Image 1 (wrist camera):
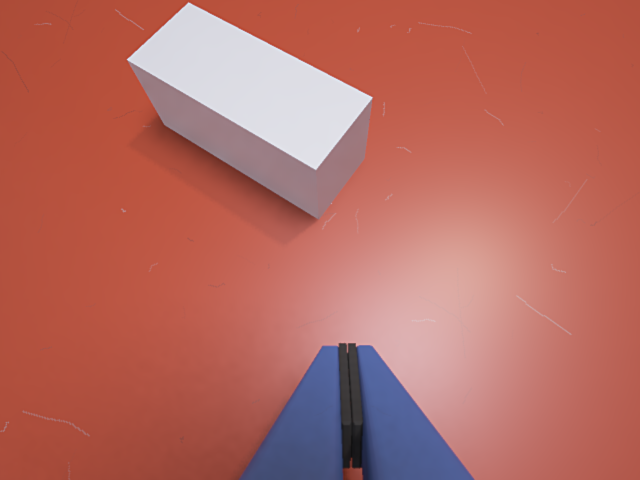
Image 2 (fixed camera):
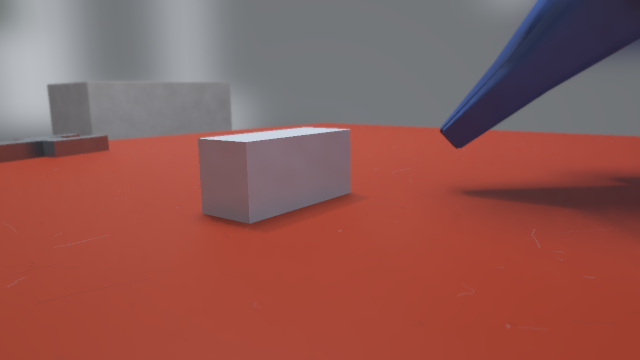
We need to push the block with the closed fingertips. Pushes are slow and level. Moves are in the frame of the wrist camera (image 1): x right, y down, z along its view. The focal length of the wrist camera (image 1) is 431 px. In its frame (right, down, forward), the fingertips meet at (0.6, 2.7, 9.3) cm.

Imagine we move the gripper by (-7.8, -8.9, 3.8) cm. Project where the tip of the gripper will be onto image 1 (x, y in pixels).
(82, 35)

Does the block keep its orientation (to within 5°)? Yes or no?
Yes

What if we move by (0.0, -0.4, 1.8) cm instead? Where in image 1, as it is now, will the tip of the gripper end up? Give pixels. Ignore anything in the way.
(342, 327)
